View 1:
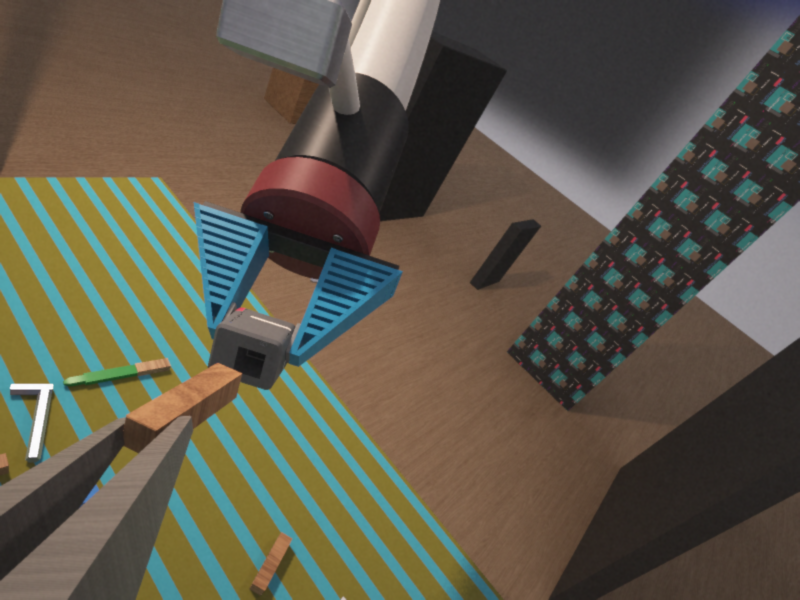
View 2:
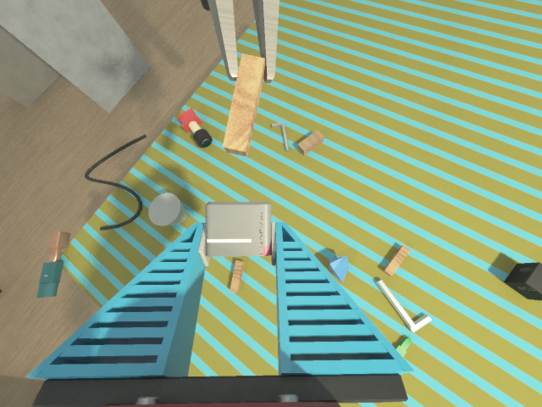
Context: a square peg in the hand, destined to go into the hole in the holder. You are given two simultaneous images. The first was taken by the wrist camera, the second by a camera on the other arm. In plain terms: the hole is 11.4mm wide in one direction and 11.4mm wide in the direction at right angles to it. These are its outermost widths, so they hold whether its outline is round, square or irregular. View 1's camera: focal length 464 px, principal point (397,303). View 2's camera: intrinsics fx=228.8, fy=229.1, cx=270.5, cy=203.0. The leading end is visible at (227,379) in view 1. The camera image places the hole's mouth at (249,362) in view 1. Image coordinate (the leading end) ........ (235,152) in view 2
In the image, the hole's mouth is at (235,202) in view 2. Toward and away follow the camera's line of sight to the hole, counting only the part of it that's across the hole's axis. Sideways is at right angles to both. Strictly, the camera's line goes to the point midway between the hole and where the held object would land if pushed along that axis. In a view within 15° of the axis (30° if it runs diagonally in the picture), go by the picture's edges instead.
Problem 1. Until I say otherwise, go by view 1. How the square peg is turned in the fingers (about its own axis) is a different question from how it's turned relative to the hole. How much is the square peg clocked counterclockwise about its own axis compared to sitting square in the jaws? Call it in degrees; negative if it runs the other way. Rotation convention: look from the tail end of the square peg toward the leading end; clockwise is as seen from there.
-18
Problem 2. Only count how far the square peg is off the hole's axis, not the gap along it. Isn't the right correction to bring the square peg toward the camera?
No
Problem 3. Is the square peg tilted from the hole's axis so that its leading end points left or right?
right
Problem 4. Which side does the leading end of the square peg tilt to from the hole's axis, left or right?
right
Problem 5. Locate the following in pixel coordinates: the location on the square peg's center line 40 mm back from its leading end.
(141,435)
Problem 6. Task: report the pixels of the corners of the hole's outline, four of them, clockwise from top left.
(238,346), (266,354), (259,379), (232,370)
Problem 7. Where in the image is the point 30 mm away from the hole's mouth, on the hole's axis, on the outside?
(218,399)
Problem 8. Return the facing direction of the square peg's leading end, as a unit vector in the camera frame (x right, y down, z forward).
[0.25, -0.23, 0.94]
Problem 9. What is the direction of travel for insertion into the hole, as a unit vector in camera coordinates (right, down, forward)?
[0.05, -0.30, 0.95]
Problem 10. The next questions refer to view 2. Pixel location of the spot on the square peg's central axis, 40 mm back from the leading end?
(253,65)
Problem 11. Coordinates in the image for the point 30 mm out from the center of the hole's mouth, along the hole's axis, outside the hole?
(235,137)
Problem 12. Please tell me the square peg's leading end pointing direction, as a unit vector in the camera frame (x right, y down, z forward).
[-0.20, 0.98, -0.01]
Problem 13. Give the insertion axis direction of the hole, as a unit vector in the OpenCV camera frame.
[0.01, 1.00, -0.01]
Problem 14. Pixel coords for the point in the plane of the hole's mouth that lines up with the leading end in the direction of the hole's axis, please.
(235,201)
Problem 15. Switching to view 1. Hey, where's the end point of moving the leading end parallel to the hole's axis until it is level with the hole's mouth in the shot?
(249,354)
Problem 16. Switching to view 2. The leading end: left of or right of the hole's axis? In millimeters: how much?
right, 0.1 mm
